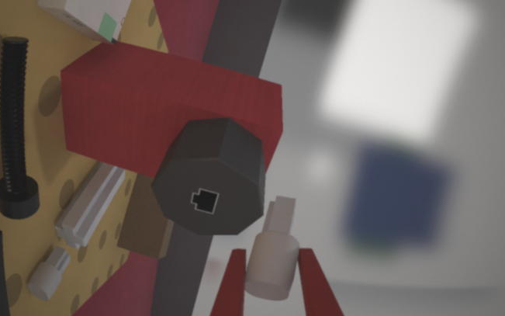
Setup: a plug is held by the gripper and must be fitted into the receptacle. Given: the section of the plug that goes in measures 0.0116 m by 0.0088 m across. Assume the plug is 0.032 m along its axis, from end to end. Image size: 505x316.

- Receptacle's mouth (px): (206, 201)
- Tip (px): (285, 207)
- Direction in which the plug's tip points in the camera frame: [0.22, -0.59, 0.77]
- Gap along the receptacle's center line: 10.6 mm
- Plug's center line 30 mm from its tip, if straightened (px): (286, 282)
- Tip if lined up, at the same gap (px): (201, 221)
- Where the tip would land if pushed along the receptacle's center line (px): (285, 186)
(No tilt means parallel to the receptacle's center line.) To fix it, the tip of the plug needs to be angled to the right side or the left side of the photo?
It needs to be angled to the left side.
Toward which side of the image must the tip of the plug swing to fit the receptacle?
Left
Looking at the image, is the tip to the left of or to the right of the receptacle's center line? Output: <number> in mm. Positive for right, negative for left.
29.4
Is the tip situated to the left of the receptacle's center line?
No
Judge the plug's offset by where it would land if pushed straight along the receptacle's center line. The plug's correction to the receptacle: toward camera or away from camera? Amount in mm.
Away from camera, 13.5 mm.
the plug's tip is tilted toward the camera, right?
yes
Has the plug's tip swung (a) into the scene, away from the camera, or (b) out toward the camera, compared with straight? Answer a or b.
b
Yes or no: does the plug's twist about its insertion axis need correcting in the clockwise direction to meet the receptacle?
Yes
